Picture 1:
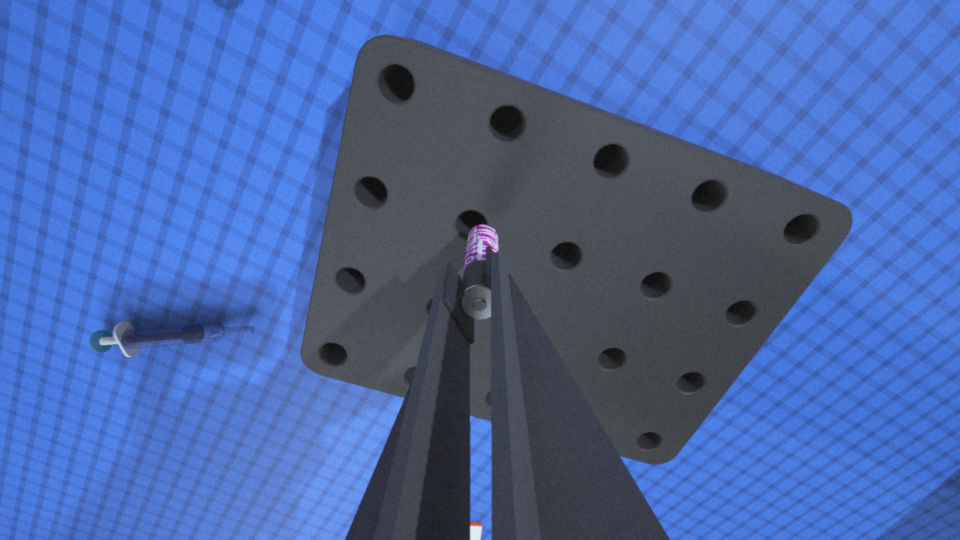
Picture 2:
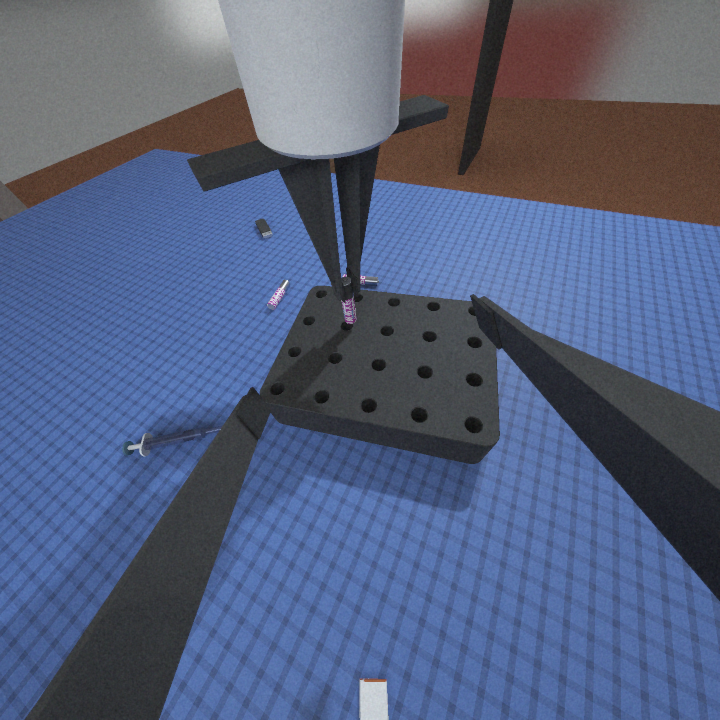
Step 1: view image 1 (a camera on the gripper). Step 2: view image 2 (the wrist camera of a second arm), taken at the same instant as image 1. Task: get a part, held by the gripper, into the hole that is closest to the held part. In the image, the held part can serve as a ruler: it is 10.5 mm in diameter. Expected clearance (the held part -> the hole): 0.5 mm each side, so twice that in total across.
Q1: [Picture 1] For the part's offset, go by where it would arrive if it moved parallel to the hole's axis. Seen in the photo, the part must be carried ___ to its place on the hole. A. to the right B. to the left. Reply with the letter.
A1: B

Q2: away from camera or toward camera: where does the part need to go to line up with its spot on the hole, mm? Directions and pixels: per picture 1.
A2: toward camera, 1 mm
